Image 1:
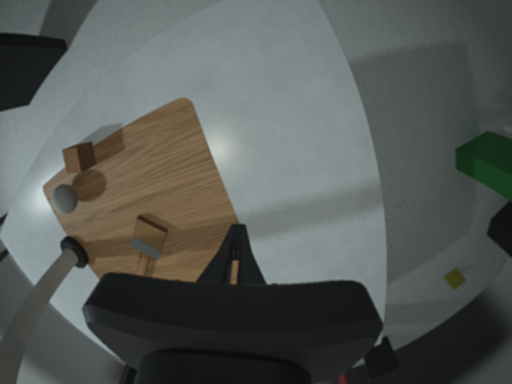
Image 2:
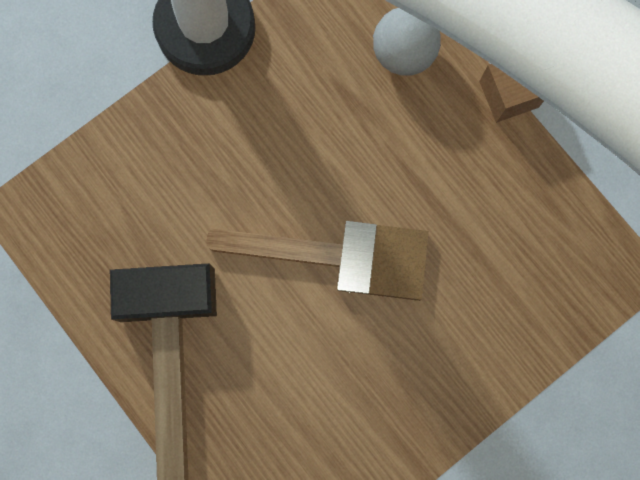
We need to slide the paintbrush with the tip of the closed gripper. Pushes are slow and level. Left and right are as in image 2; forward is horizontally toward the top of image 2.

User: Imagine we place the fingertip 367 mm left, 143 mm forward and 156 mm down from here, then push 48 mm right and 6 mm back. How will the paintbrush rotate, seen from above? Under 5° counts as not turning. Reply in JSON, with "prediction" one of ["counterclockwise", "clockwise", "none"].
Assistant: {"prediction": "none"}
